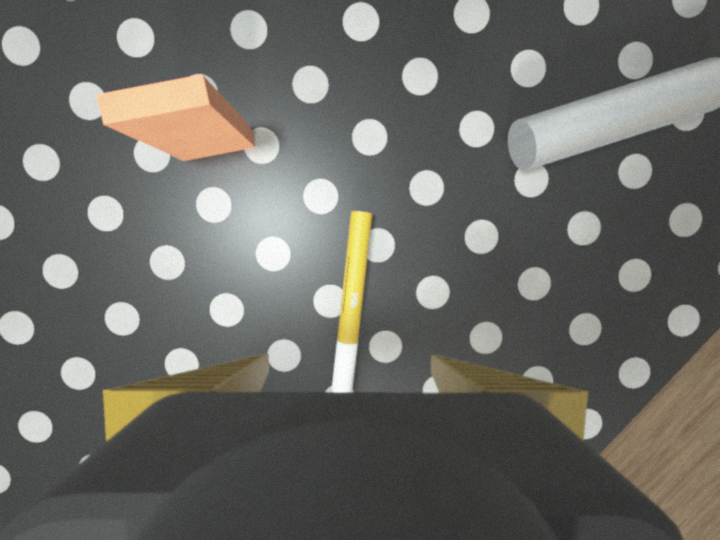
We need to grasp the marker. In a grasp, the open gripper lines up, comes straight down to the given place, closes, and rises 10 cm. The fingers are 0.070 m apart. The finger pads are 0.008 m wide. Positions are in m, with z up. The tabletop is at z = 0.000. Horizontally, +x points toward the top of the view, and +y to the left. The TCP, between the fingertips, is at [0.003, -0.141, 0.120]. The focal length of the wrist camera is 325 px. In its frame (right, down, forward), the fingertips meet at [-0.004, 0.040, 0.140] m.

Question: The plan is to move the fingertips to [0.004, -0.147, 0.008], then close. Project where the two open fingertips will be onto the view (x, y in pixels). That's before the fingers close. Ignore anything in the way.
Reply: [313, 306] and [403, 307]

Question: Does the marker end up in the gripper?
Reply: Yes

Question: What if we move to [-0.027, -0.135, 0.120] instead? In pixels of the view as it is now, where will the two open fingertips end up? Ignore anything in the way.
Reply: [257, 429] and [416, 429]

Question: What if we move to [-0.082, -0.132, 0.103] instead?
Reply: [263, 512] and [400, 511]
